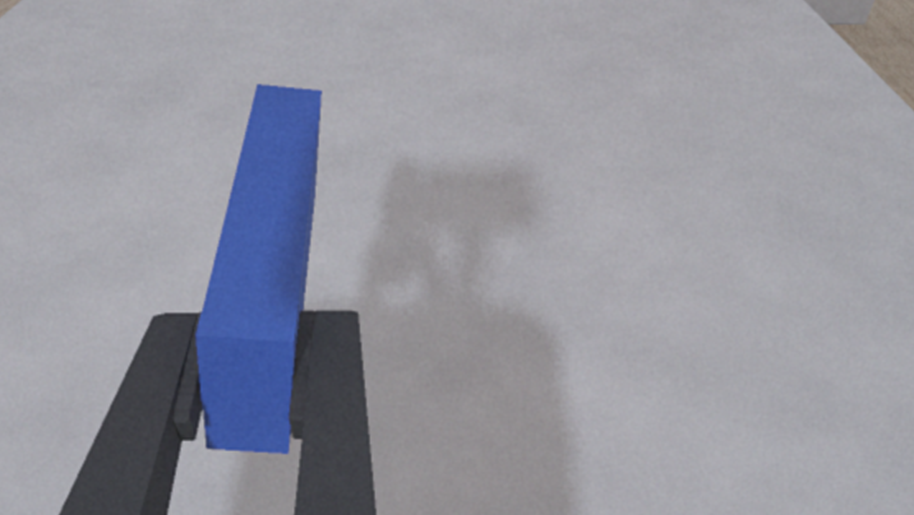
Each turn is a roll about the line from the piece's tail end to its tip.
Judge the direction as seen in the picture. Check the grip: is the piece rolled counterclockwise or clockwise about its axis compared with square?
Clockwise

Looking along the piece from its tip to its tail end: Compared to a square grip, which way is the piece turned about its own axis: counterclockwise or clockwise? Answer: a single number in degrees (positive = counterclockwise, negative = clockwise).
8

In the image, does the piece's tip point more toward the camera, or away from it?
Away
